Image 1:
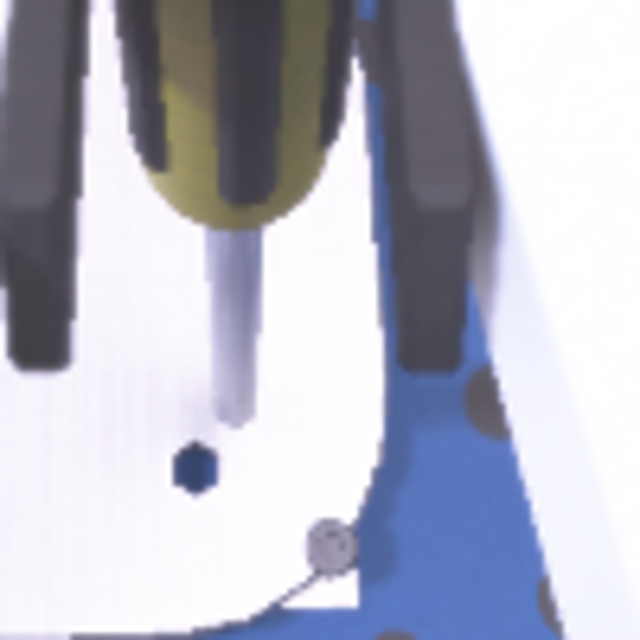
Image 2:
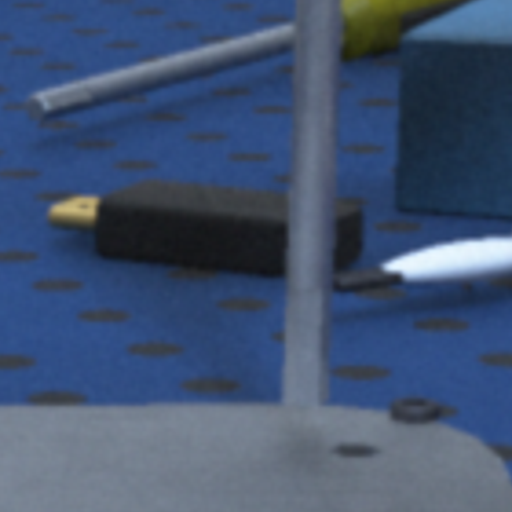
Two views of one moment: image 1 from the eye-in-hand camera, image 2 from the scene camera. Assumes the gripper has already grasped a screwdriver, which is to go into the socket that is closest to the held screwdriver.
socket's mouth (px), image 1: (196, 468)
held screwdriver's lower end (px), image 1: (235, 406)
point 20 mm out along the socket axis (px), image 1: (192, 422)
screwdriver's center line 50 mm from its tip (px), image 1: (234, 257)
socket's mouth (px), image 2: (355, 450)
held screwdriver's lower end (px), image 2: (305, 403)
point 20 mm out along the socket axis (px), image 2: (365, 208)
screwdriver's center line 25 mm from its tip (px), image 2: (315, 99)
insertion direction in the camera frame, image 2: [0.03, 0.93, 0.36]
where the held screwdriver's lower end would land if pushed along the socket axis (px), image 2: (304, 440)
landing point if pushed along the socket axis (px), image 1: (235, 413)
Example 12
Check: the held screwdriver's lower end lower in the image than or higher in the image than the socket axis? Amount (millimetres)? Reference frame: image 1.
higher, 4.0 mm
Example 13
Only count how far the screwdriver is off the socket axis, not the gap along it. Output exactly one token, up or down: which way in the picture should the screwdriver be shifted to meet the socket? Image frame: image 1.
down
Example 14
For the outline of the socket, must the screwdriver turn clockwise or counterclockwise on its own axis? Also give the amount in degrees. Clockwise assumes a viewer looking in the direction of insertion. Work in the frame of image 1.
Can't tell exactly from this view: probably between 27.0 degrees clockwise and 6.0 degrees counterclockwise. A closer look or another angle would help.
